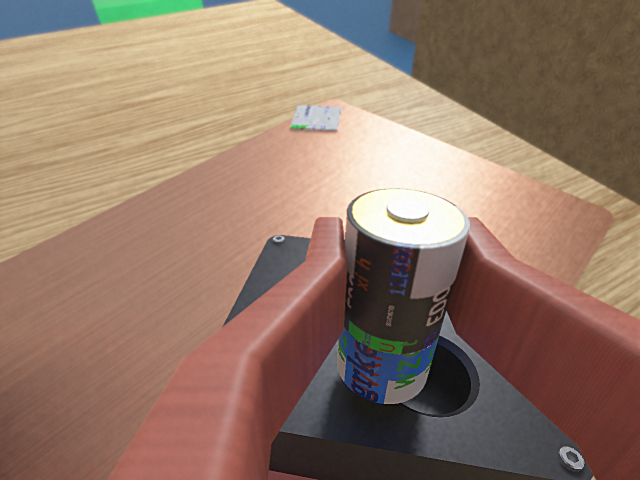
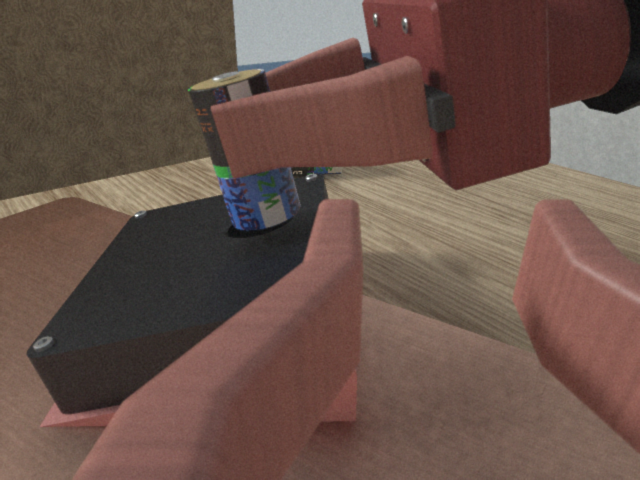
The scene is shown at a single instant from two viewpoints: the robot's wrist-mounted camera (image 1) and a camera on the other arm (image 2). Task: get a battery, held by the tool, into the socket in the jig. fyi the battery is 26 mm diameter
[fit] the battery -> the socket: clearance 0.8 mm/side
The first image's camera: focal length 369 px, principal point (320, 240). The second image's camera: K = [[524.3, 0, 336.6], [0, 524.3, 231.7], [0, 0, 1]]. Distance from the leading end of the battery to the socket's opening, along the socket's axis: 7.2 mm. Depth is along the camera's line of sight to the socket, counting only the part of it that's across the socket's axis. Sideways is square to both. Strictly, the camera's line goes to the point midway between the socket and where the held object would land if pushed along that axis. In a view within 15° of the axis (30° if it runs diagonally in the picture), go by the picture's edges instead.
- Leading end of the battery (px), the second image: (266, 214)
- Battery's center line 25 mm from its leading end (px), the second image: (247, 150)
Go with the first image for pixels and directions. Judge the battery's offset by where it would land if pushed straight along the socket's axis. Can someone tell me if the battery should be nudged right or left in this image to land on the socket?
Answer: It should be nudged right.
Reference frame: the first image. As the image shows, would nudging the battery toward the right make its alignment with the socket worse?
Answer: No
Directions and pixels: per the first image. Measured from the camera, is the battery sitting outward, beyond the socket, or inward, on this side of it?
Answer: Inward
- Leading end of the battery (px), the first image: (381, 363)
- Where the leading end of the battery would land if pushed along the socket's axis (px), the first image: (378, 379)
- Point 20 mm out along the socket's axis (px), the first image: (438, 323)
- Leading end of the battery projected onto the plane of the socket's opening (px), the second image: (271, 231)
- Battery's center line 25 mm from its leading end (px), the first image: (392, 299)
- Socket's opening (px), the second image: (259, 219)
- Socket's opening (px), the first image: (426, 368)
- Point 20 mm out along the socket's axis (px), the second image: (245, 173)
